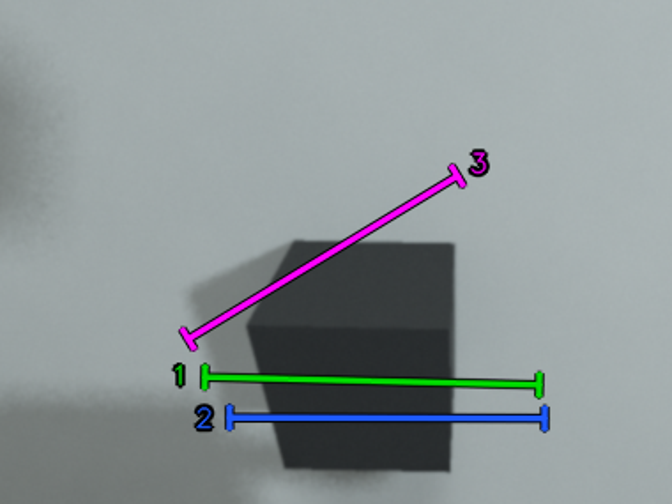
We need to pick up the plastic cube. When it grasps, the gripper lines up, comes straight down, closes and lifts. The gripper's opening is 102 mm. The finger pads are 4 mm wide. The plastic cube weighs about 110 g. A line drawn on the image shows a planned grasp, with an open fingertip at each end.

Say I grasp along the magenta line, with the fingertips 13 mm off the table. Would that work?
No
